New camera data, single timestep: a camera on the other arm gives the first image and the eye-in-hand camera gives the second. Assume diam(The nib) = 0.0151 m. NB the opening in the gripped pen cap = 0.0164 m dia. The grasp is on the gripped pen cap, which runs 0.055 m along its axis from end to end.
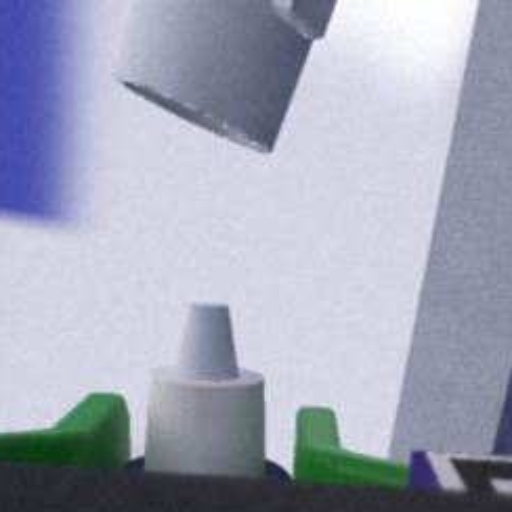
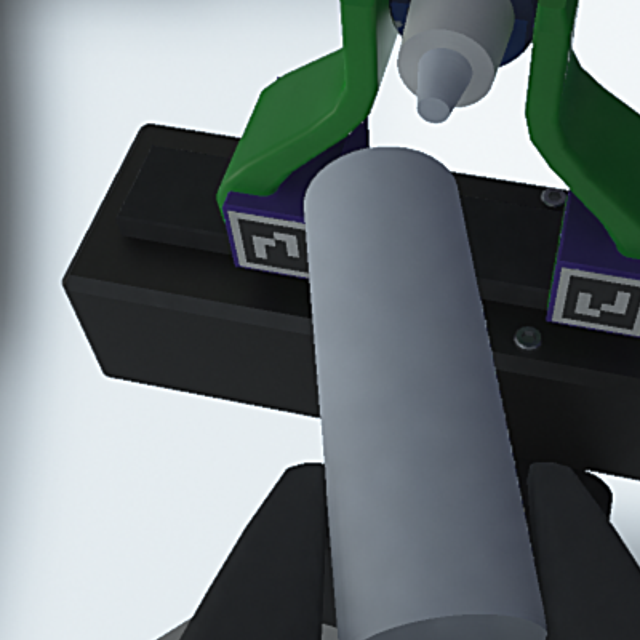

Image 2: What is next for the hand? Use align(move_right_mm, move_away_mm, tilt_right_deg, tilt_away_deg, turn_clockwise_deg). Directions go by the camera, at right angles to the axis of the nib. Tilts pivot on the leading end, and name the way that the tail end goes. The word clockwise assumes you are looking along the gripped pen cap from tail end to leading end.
align(2.9, 2.1, -19, 5, 0)

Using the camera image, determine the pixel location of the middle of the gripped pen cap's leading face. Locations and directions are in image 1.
(193,117)

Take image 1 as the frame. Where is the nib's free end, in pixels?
(208,303)

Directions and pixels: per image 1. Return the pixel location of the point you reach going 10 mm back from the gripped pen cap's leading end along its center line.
(225,20)

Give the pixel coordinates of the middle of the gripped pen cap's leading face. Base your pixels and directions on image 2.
(381,200)

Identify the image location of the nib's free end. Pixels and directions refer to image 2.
(433,110)

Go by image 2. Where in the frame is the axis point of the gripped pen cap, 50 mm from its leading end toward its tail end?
(437,603)

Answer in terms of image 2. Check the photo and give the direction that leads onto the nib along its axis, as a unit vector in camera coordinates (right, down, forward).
[0.22, -0.78, 0.59]

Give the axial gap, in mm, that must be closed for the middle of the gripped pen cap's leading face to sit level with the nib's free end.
19.5 mm

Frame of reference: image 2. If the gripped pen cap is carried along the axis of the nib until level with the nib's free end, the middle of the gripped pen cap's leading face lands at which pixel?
(415,93)

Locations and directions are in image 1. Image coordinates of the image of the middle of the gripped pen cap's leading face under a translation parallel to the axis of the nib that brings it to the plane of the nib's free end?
(191,300)
